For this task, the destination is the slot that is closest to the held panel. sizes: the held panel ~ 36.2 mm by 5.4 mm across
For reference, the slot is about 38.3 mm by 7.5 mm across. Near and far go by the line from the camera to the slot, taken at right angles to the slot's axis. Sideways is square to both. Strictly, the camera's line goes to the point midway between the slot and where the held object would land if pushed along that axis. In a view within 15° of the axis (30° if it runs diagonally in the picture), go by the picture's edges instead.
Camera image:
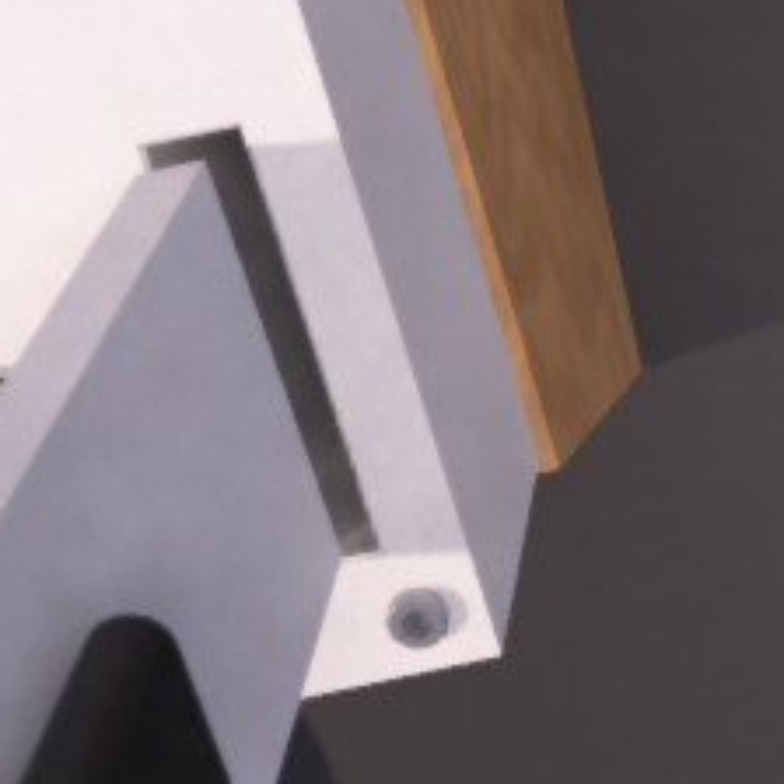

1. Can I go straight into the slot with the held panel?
No. Shift the held panel 0.10 cm right and 0.09 cm towards the camera. Then slide it straight in.
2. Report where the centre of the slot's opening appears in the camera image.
(264, 358)
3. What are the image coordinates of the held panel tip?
(243, 371)
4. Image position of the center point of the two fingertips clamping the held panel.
(80, 739)
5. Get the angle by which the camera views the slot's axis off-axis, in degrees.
29°
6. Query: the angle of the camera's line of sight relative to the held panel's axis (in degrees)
31°
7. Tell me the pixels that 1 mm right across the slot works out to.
12.8
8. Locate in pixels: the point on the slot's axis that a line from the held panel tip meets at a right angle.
(260, 367)
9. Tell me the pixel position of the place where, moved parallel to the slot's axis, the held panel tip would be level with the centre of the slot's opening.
(247, 362)
